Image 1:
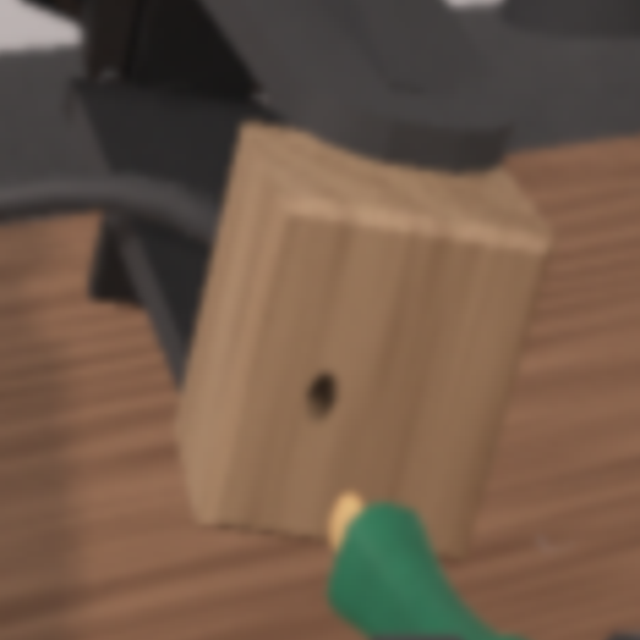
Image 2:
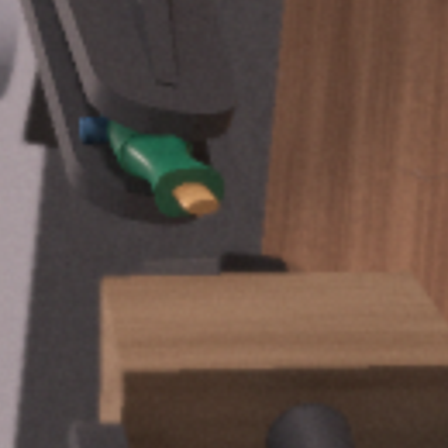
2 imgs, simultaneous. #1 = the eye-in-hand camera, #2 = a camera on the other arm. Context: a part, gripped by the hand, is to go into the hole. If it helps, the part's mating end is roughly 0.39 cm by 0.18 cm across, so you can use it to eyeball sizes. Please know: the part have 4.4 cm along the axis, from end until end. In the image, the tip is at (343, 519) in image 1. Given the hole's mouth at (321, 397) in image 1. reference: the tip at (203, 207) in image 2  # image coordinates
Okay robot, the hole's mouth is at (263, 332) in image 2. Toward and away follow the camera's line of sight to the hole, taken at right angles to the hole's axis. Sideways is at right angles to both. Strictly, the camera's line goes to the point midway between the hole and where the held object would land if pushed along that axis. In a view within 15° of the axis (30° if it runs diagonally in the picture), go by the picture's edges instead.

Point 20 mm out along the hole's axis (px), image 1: (379, 545)
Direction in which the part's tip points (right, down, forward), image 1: [-0.19, -0.21, 0.96]
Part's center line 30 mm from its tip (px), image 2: (141, 136)
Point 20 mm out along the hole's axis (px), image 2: (220, 233)
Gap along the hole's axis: 20.7 mm
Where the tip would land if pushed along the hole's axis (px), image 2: (244, 305)
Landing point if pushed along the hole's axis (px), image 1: (288, 369)
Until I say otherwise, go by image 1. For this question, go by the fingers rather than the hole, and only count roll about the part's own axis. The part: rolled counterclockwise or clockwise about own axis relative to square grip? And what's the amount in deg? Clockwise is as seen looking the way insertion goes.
Clockwise, 15°
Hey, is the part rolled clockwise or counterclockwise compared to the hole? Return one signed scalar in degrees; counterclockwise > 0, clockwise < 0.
-4
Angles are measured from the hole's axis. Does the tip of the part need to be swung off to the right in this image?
Yes.
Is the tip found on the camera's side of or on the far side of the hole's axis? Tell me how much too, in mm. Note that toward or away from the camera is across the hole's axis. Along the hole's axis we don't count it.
Camera's side, 3.3 mm
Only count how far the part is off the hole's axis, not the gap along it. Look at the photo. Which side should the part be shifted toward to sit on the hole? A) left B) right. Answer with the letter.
B
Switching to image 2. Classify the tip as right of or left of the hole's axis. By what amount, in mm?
Left, 0.6 mm
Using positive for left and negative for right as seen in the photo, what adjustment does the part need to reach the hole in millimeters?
-0.6 mm
